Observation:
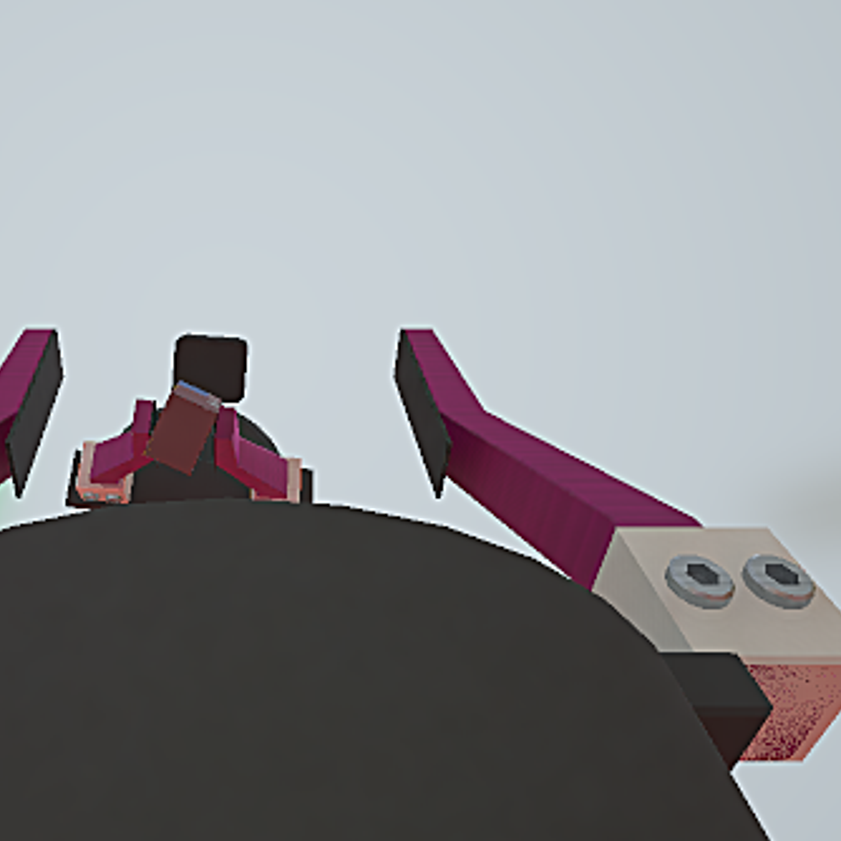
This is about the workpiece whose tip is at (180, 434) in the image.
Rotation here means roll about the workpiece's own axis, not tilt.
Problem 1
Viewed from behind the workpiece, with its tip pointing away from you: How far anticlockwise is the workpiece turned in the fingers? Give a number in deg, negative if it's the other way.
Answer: +20
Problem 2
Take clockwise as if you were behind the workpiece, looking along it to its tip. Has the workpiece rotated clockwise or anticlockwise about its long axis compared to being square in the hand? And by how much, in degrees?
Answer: 20° anticlockwise
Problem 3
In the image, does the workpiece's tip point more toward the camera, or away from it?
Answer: toward
